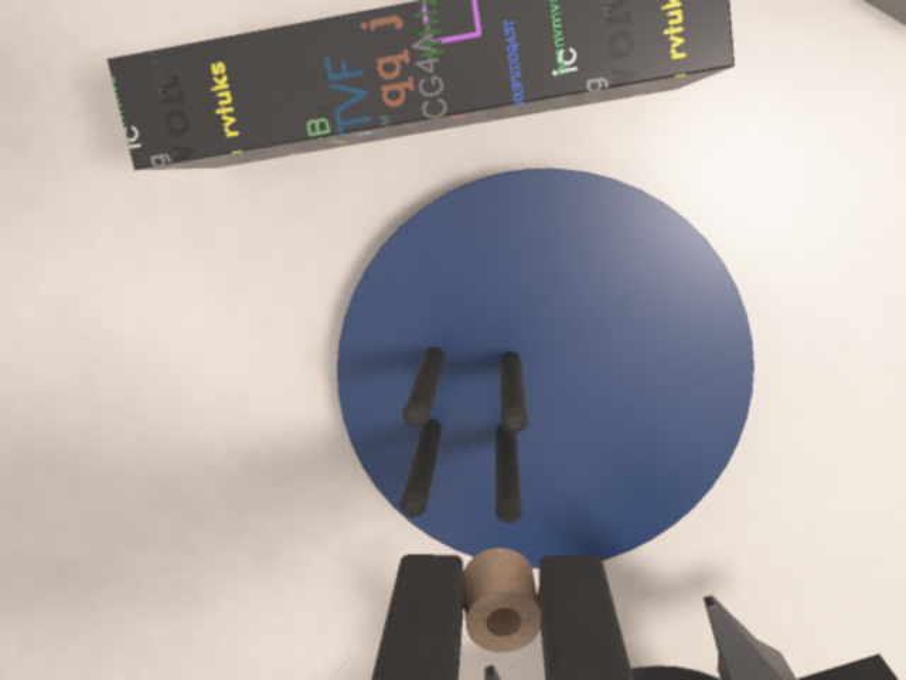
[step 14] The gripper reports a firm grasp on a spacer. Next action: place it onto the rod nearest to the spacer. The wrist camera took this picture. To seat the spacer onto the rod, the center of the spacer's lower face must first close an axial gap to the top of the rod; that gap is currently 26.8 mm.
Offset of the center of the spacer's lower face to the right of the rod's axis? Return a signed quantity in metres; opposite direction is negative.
-0.0027
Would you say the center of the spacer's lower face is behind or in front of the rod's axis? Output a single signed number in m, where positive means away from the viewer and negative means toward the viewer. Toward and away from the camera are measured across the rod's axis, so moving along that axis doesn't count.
+0.0020
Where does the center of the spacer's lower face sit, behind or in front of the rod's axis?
behind
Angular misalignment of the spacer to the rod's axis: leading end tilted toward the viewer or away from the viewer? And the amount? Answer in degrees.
toward, 9°
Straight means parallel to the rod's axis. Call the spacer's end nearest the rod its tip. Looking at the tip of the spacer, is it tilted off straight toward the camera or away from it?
Toward
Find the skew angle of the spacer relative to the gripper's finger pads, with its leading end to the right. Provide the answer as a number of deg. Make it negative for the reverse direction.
-5
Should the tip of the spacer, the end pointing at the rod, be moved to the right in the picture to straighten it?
Yes
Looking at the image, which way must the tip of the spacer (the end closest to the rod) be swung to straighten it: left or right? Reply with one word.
right
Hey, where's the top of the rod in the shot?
(508, 513)
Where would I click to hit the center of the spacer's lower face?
(497, 577)
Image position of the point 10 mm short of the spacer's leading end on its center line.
(502, 608)
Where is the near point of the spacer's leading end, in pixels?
(497, 547)
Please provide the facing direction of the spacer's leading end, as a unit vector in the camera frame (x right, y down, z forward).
[-0.04, -0.37, 0.93]
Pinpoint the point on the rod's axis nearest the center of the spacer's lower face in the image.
(510, 568)
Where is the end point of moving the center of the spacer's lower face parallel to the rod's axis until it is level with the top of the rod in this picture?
(497, 521)
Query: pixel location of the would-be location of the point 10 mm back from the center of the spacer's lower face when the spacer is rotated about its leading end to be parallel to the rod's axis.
(497, 602)
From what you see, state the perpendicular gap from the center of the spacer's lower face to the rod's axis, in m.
0.0034 m
